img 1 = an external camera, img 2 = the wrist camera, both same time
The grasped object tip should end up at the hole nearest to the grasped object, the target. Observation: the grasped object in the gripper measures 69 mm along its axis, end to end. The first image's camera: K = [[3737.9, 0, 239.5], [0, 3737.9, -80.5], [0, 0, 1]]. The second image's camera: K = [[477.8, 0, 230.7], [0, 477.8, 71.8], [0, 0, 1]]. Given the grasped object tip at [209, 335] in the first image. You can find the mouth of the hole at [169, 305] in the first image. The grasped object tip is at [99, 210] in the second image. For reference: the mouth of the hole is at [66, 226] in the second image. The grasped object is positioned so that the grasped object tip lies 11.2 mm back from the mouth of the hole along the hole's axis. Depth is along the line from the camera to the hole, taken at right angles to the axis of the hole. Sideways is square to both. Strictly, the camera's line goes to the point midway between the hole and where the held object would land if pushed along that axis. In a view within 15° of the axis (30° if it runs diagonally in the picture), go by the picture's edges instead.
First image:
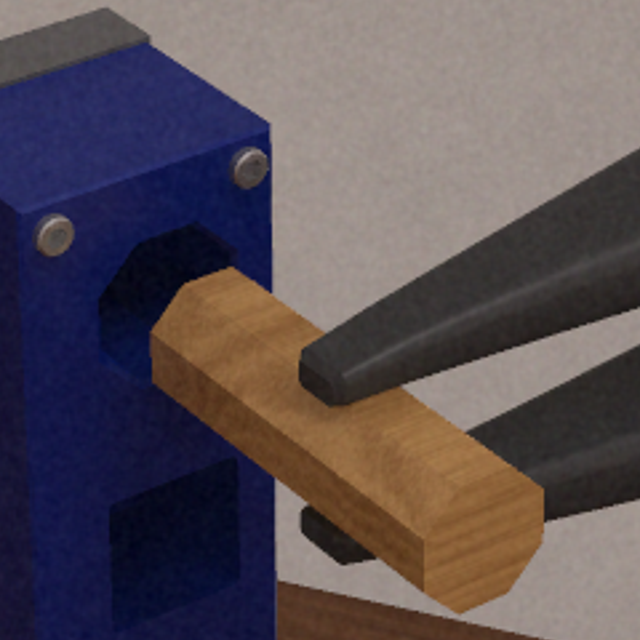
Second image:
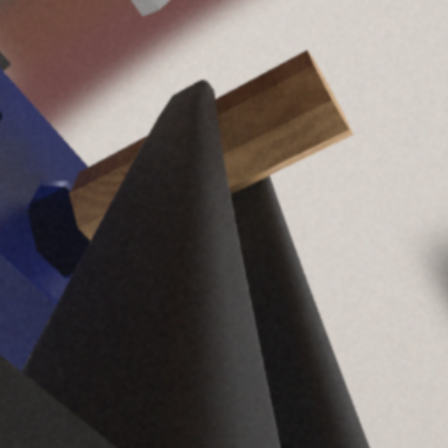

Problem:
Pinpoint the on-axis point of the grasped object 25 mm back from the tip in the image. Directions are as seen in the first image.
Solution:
[302, 405]
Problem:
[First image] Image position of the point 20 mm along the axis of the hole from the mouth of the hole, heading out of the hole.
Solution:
[241, 359]
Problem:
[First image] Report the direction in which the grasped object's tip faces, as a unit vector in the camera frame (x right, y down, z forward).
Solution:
[-0.57, -0.34, 0.75]
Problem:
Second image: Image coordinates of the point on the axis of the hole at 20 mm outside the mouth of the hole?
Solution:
[126, 196]
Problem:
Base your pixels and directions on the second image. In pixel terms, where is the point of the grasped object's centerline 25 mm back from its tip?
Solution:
[176, 170]
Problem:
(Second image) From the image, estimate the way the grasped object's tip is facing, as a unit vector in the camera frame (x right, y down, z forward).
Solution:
[-0.86, 0.47, 0.20]
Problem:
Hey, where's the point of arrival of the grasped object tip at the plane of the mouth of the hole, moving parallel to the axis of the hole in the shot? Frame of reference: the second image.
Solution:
[66, 226]
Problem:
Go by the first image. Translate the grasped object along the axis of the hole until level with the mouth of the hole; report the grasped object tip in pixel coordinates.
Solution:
[169, 305]
